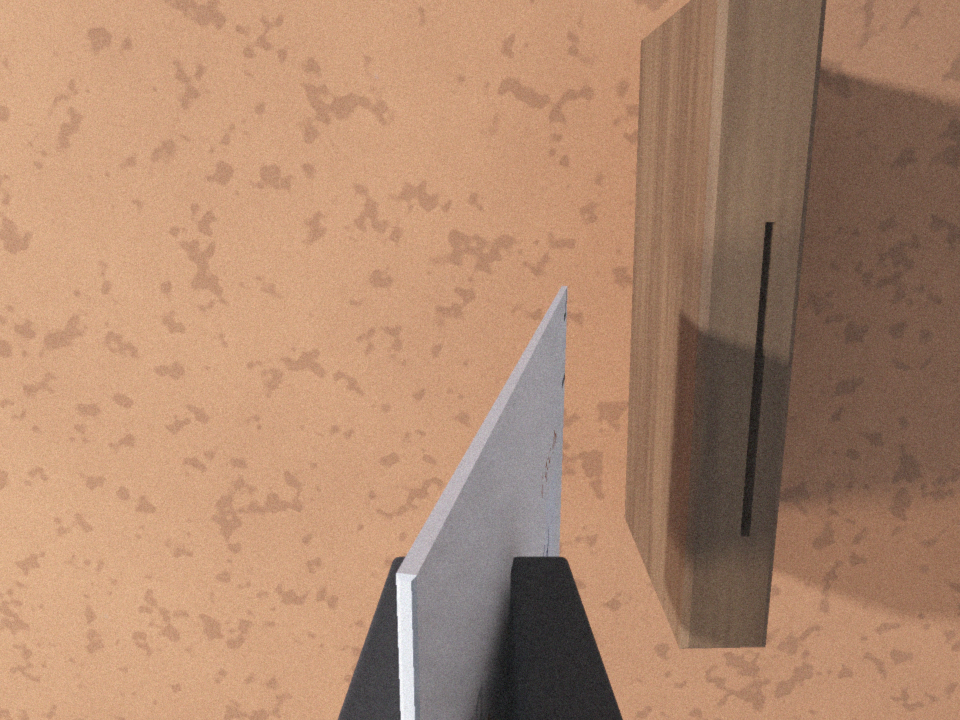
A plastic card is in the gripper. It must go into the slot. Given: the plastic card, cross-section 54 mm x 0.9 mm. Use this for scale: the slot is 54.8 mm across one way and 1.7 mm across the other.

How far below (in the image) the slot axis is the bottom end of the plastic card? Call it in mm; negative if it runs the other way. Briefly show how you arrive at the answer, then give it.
Tip at x=560, y=446, slot at x=757, y=388
Gap along the axis ≈ 2.9 mm
Pushed straight in, it lands at x=558, y=440
Its miss has a component of 52.3 px down in the image
Scale that way ≈ 5.63 px/mm
Offset = 52.3 / 5.63 = 9.3 mm
Final answer: +9.3

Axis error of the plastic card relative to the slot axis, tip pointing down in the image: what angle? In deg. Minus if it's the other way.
0

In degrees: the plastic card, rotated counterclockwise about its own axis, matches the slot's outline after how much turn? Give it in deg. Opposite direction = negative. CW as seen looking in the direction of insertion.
+1

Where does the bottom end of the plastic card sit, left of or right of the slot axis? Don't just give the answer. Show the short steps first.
Tip at x=560, y=446, slot at x=757, y=388
Gap along the axis ≈ 2.9 mm
Pushed straight in, it lands at x=558, y=440
Its miss has a component of 195.5 px left
Scale that way ≈ 5.93 px/mm
Offset = 195.5 / 5.93 = 33.0 mm
Final answer: Left

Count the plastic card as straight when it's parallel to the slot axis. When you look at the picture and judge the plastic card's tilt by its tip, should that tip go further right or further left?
The tip should go further left.

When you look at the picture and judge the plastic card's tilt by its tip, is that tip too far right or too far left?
The tip is too far right.

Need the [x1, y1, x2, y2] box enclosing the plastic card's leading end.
[553, 294, 567, 584]

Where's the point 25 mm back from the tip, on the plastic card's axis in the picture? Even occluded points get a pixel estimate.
x=544, y=514

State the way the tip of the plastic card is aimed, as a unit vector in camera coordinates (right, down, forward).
[0.19, -0.24, 0.95]

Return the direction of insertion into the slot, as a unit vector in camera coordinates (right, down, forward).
[0.00, -0.25, 0.97]

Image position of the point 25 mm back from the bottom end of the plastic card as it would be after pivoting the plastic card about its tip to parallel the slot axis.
x=580, y=517

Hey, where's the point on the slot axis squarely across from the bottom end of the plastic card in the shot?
x=763, y=393
